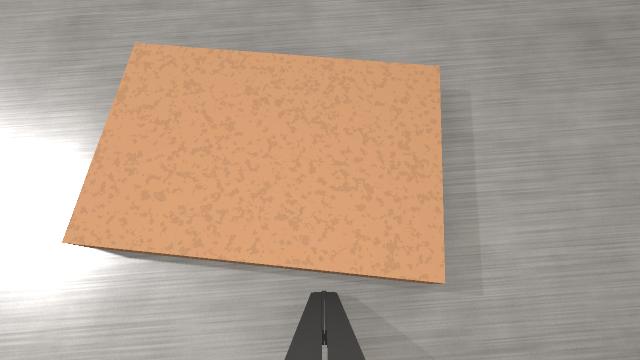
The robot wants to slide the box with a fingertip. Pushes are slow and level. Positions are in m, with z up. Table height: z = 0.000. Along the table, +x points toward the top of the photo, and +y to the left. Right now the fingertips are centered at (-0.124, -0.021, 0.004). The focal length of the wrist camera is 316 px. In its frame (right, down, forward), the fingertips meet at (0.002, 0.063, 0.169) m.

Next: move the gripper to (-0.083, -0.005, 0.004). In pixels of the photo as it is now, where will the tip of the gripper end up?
(295, 223)

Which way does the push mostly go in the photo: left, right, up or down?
up

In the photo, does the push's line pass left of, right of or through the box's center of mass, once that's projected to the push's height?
Through it

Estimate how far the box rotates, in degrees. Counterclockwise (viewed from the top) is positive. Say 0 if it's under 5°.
0
